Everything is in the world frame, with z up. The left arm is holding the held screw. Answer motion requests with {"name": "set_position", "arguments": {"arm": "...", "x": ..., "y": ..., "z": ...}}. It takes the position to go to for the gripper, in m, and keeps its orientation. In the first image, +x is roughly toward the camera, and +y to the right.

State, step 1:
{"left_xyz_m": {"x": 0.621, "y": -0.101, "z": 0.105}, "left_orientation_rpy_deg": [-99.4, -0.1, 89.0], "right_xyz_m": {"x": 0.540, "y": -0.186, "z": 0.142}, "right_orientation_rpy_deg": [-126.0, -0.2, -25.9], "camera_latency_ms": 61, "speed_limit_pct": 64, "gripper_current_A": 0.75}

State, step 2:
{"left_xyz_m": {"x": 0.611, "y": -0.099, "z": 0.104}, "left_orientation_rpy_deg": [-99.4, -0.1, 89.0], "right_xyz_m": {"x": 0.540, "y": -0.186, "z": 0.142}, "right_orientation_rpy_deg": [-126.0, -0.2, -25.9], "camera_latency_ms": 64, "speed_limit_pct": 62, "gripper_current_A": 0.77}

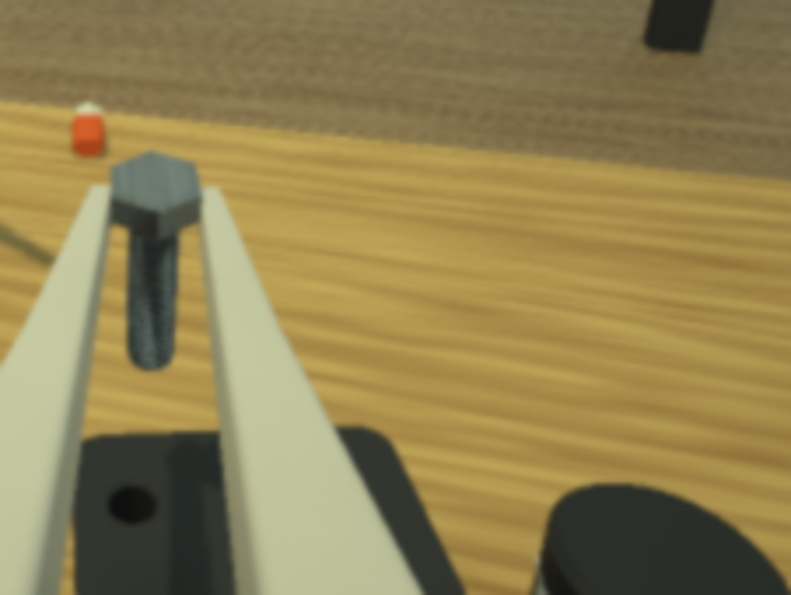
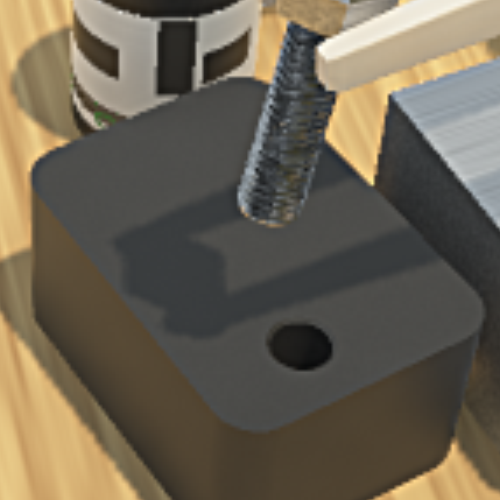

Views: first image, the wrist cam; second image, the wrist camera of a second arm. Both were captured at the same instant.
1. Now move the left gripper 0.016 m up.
{"name": "set_position", "arguments": {"arm": "left", "x": 0.611, "y": -0.099, "z": 0.120}}

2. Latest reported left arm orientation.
[-99.4, -0.1, 89.0]
